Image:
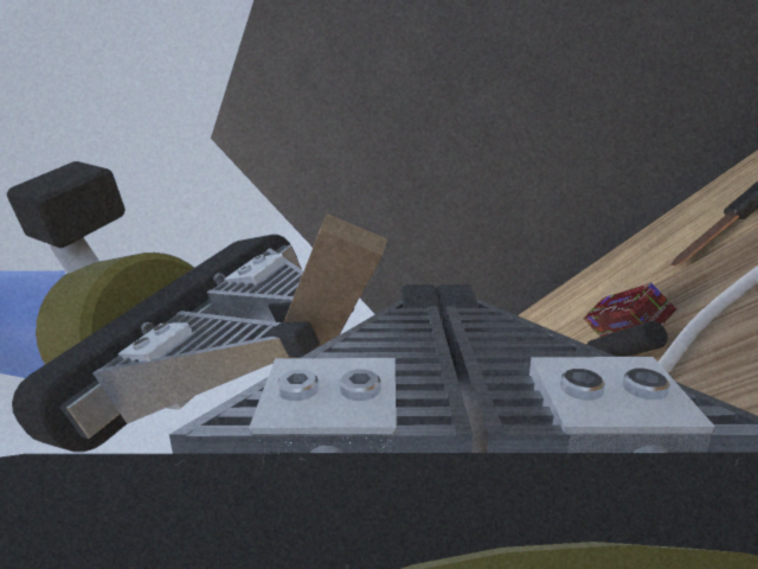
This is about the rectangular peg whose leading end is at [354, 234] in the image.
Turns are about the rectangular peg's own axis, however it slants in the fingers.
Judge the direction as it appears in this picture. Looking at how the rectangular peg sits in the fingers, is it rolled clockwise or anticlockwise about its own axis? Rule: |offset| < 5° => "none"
anticlockwise
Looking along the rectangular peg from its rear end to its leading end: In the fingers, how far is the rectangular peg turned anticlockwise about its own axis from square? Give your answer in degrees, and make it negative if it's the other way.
-21
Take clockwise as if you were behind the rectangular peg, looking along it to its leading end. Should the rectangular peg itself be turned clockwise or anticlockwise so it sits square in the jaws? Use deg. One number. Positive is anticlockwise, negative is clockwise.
21
